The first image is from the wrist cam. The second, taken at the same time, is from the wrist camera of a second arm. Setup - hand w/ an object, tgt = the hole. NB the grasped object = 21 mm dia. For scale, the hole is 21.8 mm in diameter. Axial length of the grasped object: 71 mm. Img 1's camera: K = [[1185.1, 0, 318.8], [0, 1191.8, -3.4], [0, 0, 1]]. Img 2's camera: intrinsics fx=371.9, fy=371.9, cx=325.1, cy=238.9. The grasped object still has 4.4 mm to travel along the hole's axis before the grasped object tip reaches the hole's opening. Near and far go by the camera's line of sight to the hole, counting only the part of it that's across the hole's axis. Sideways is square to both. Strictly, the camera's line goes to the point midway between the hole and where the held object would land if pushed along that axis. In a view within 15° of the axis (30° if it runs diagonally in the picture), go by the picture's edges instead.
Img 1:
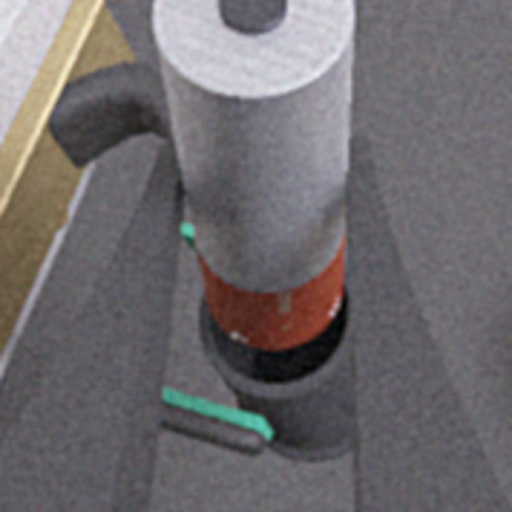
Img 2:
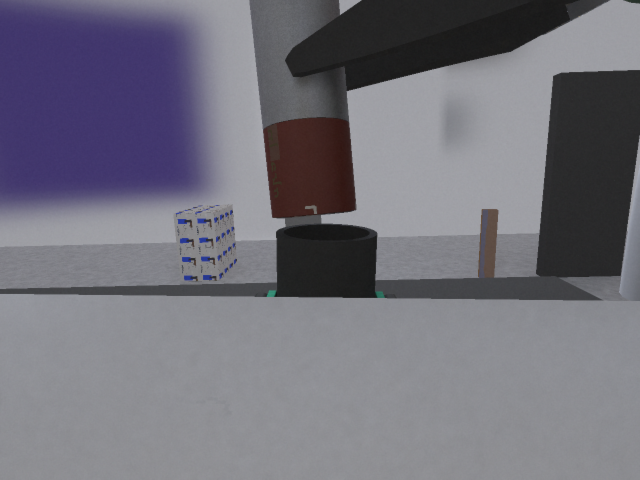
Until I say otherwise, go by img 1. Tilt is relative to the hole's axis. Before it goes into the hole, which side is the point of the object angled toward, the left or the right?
It's angled toward the left.
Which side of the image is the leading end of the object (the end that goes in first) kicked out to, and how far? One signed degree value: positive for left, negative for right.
9°
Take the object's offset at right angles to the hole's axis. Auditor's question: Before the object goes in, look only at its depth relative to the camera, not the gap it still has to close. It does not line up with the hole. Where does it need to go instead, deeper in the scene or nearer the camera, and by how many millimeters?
Nearer the camera, 3.0 mm
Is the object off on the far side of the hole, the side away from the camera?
Yes
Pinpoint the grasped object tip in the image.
(273, 281)
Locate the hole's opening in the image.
(279, 312)
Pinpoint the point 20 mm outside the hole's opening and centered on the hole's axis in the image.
(255, 266)
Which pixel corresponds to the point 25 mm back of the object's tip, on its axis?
(268, 206)
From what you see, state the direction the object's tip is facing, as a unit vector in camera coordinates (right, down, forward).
[0.00, 0.60, 0.80]
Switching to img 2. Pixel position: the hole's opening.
(326, 231)
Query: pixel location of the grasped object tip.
(314, 214)
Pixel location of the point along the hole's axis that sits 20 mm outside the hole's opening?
(327, 150)
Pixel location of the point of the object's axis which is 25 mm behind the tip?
(304, 112)
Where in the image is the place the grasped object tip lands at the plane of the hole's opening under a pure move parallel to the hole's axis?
(314, 232)
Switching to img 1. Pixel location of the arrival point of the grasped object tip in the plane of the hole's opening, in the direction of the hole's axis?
(278, 291)
